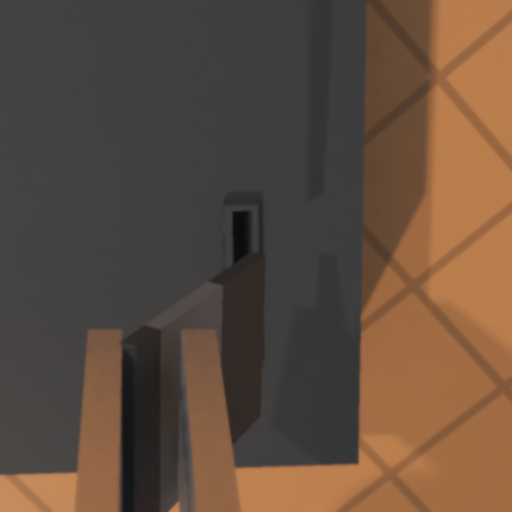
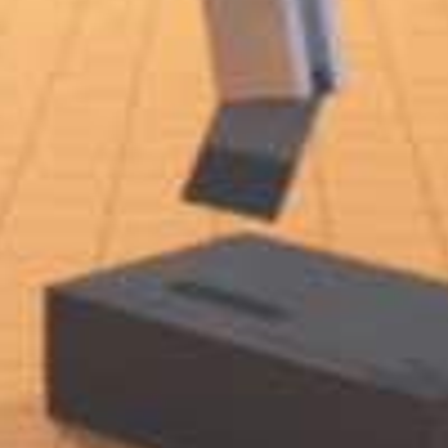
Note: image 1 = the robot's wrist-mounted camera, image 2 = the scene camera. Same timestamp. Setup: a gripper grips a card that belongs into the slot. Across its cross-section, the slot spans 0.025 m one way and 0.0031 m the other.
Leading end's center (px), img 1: [256, 334]
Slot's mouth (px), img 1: [243, 287]
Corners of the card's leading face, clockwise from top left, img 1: [252, 251], [266, 254], [261, 415], [247, 411]
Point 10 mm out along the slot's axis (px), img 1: [250, 314]
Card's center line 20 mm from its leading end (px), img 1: [183, 398]
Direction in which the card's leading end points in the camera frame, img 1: [0.55, -0.20, 0.81]
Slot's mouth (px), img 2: [226, 295]
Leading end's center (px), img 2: [226, 212]
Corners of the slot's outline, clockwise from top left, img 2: [173, 283], [183, 280], [282, 307], [271, 310]
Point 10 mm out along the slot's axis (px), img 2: [226, 245]
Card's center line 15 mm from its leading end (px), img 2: [253, 142]
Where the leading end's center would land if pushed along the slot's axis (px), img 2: [226, 295]
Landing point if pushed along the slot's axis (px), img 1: [243, 287]
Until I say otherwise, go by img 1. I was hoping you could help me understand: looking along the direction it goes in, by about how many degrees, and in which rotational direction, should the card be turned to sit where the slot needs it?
2° counterclockwise
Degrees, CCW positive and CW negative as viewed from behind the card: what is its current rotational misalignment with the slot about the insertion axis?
-2°
